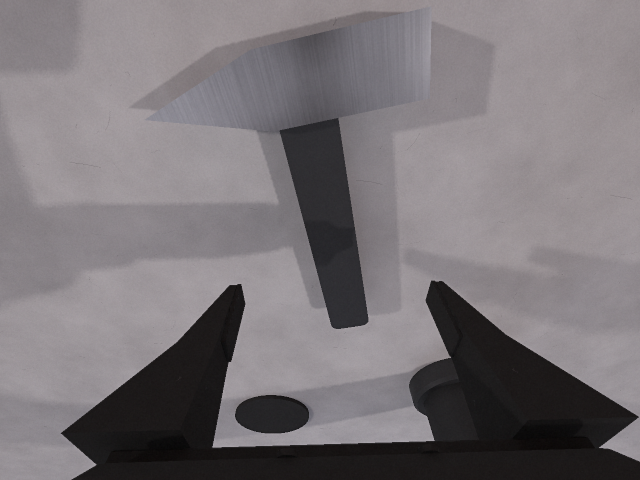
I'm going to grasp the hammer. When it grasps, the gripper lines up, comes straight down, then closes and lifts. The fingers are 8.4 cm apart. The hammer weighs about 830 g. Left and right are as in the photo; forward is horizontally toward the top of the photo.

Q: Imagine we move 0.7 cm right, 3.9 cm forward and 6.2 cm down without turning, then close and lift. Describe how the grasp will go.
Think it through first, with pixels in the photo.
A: Open fingertips: (266, 161) and (418, 160)
Their height above the table: 1.2 cm
Way in: clear.
The fingers overlap it by 1.2 cm from their tips.
Width at the pads: 3.4 cm
Once gripped, the pads press on it about 20° from head-on.
Weight: about 830 g
Center of mass: (312, 95), 3.4 cm horizontally from the middle of where it's gripped
That's more twist than the pads can resist.
Answer: It swings in the fingers, since they grip too far from its center of mass.
